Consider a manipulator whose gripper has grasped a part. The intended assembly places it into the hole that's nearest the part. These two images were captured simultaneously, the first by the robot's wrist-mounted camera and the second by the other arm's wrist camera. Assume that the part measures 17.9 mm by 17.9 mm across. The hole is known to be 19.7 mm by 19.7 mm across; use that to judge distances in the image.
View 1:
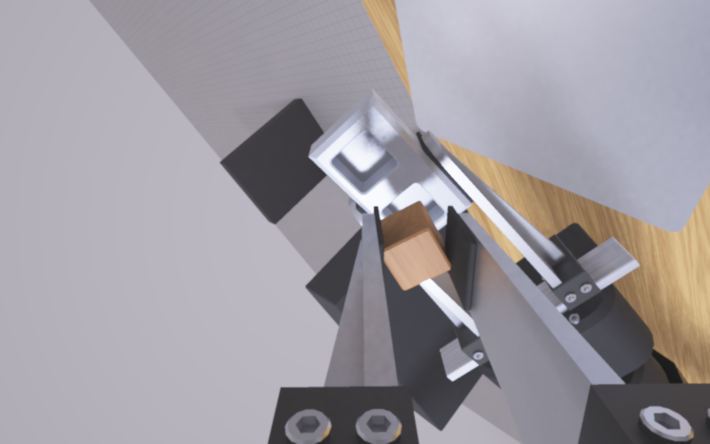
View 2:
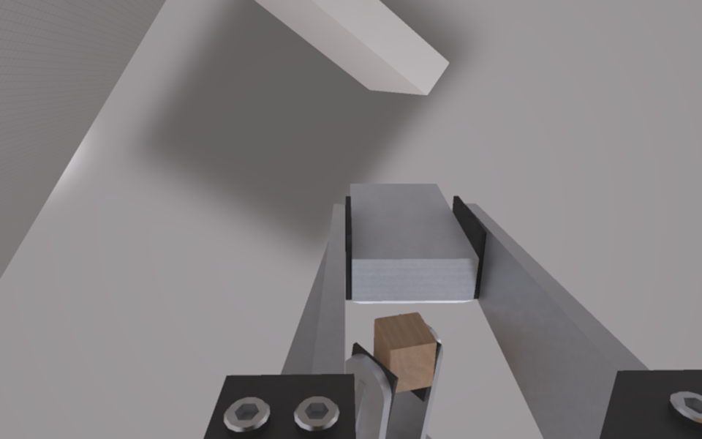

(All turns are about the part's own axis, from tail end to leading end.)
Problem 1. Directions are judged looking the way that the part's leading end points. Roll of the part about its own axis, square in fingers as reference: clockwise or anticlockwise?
Anticlockwise
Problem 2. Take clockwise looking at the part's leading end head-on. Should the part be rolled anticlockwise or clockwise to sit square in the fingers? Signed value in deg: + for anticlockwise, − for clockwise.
30
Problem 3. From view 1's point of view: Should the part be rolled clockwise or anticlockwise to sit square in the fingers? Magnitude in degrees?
Clockwise, 30 deg
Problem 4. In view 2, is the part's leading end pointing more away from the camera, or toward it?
Toward
